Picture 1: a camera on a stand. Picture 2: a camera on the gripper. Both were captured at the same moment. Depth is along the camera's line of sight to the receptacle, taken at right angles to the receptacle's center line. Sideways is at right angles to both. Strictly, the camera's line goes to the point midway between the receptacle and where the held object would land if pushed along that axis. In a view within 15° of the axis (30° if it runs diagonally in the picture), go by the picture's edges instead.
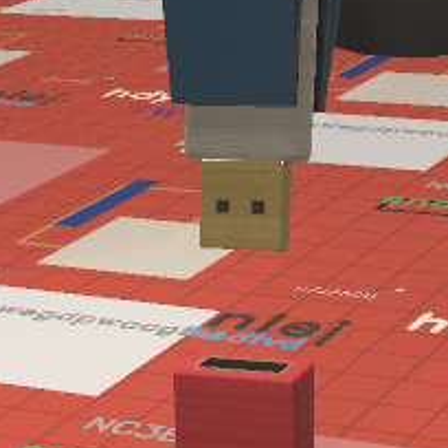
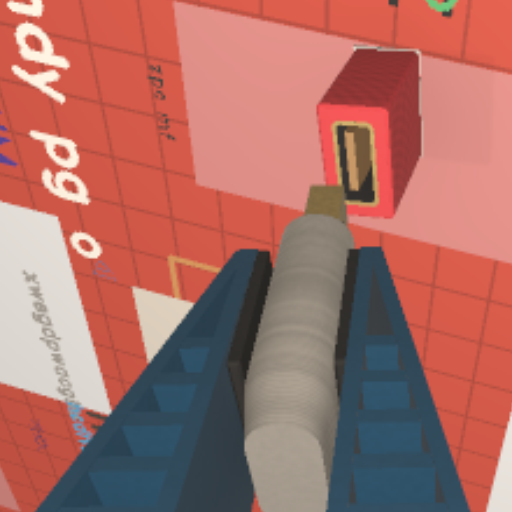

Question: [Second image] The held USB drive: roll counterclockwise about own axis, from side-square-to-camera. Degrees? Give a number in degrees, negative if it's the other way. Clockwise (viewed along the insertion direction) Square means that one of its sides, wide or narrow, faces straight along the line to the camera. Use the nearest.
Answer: +14.0
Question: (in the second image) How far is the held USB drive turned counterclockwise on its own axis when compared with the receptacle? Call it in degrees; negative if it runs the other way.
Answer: 0.0
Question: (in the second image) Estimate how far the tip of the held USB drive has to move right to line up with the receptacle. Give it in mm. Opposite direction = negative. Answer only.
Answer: -0.9
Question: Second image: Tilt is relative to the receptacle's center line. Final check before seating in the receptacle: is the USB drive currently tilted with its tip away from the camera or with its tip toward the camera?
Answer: It is tilted with its tip 6.6° away from the camera.
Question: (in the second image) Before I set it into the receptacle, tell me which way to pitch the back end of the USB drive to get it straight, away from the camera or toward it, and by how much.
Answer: Away from the camera by 6.6°
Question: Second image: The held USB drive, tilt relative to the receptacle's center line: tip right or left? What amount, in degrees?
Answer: 9.7 degrees left
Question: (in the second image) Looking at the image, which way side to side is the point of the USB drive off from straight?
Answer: Left
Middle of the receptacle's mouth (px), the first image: [244, 365]
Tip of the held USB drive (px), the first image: [244, 249]
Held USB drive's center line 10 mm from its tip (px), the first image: [246, 175]
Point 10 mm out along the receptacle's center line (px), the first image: [242, 295]
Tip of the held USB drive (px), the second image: [331, 223]
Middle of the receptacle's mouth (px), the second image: [356, 165]
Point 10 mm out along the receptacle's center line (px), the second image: [337, 199]
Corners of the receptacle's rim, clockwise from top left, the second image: [335, 124], [369, 126], [375, 203], [343, 200]
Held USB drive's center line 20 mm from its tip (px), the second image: [316, 313]
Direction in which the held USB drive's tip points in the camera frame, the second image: [0.00, -0.68, 0.74]
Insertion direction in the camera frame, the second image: [0.21, -0.68, 0.71]
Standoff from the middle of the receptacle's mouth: 16.3 mm
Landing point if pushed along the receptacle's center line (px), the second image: [362, 165]
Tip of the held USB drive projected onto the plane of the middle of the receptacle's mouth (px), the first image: [246, 363]
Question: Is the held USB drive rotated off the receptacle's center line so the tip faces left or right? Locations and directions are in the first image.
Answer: Left
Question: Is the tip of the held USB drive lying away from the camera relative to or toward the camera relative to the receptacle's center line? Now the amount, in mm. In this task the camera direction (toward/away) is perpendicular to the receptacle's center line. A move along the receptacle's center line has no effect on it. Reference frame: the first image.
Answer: 1.0 mm away
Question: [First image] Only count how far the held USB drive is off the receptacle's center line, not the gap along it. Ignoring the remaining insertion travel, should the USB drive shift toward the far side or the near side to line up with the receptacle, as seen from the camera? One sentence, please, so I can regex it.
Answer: It should shift toward the near side.
